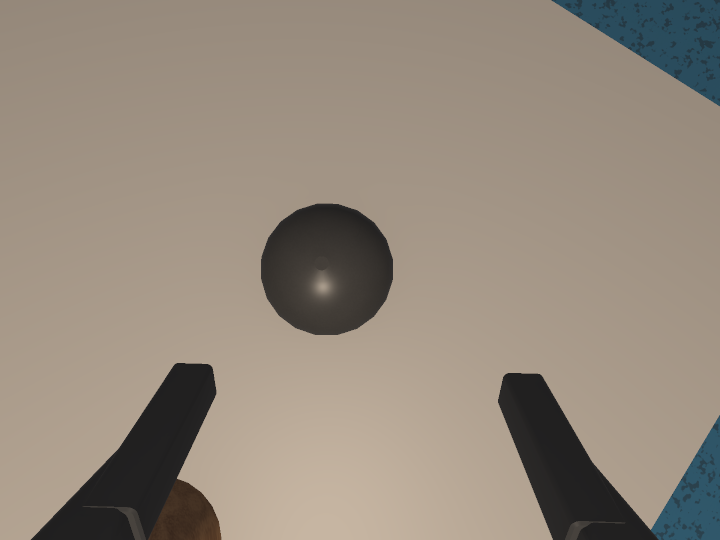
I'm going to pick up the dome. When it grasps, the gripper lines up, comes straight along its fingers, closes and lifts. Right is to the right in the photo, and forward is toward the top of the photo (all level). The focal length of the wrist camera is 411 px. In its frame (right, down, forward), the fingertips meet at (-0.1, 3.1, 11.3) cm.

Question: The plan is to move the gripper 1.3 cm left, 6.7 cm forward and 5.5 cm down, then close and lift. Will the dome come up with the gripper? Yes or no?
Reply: No

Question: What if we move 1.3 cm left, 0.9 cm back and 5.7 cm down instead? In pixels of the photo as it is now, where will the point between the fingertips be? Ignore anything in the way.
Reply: (326, 379)

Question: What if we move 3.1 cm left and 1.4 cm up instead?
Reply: (226, 395)

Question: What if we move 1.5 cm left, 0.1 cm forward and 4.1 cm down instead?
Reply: (319, 359)

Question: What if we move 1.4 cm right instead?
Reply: (410, 383)
